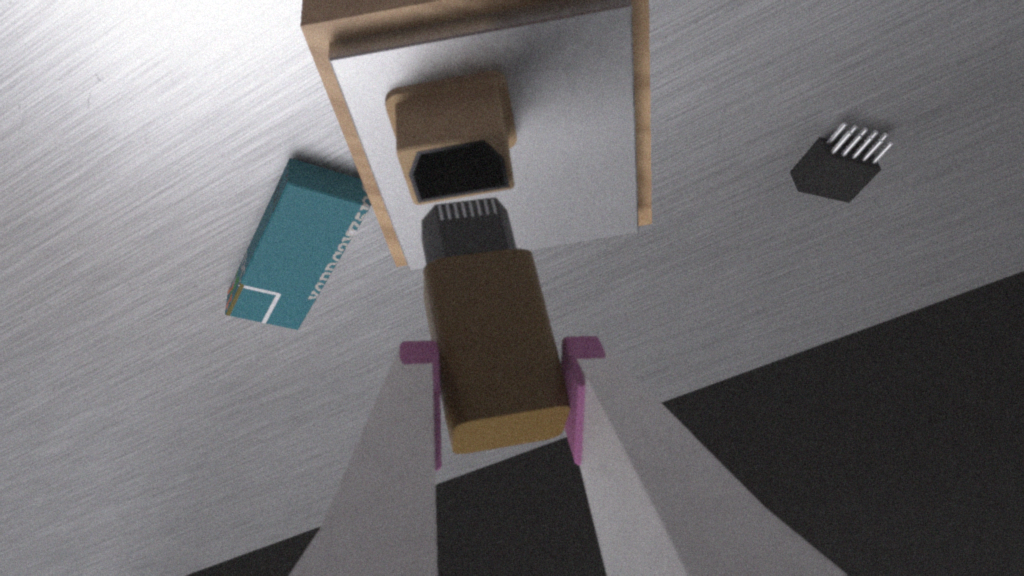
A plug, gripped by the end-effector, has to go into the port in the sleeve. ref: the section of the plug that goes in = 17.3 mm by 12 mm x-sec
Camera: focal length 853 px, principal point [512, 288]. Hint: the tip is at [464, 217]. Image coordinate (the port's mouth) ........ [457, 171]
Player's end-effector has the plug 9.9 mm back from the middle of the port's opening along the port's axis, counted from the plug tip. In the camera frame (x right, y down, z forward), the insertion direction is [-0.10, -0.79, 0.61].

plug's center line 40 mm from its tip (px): [504, 401]
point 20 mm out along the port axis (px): [464, 245]
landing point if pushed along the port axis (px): [461, 182]

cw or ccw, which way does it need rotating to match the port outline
ccw

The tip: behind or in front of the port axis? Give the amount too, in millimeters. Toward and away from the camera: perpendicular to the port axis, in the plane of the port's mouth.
behind, 3.3 mm

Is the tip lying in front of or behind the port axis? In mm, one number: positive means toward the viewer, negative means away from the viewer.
-3.3

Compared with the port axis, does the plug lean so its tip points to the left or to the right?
left

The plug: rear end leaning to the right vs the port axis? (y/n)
yes

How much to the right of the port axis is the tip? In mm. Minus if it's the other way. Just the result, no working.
0.5

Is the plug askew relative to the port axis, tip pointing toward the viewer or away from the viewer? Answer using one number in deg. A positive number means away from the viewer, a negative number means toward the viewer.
-8

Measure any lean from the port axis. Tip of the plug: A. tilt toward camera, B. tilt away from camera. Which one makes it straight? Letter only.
B
